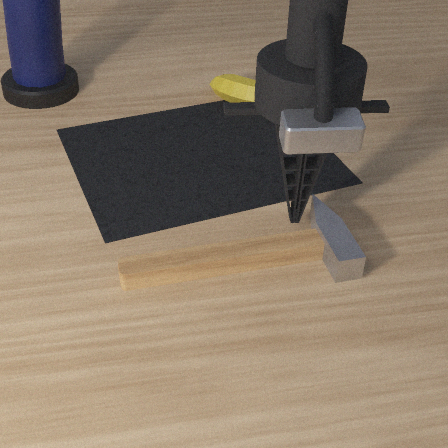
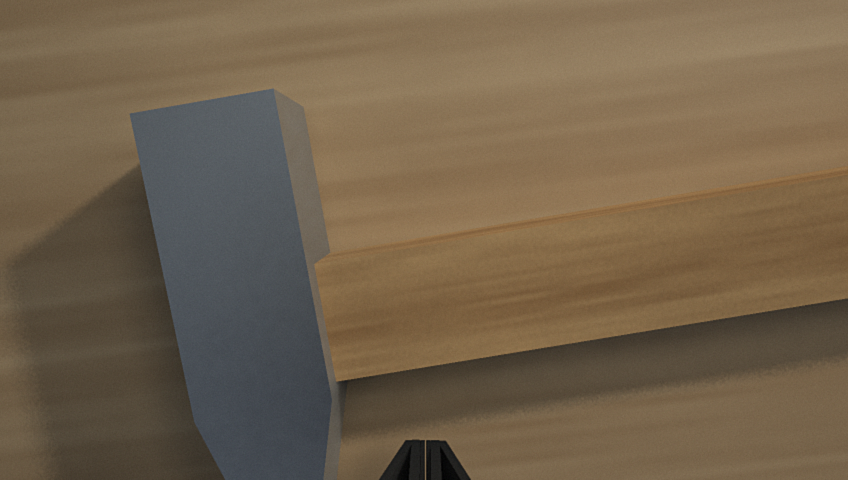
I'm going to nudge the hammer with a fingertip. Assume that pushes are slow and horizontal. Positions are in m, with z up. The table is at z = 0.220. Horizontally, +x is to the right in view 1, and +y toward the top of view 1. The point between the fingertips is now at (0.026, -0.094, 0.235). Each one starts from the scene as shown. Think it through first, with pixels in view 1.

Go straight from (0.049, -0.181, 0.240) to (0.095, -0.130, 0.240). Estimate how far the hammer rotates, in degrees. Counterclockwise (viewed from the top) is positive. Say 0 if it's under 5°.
Center of mass: (321, 243)
Path: (330, 281) to (376, 242)
Looking along the push, its line passes 0.038 m right of the center of mass.
Pushing on the right turns it counterclockwise.
Answer: 42

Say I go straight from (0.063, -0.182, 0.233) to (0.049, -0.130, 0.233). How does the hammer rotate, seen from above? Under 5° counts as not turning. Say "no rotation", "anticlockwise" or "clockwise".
Center of mass: (321, 243)
Path: (347, 289) to (323, 247)
Looking along the push, its line passes 0.001 m left of the center of mass.
That leaves almost no lever to turn it.
Answer: no rotation

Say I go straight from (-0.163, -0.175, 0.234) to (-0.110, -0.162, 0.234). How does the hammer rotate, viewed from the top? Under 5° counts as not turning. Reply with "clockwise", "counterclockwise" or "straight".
Center of mass: (321, 243)
Path: (68, 276) to (135, 267)
The line of the push goes through the center of mass.
That leaves almost no lever to turn it.
Answer: straight
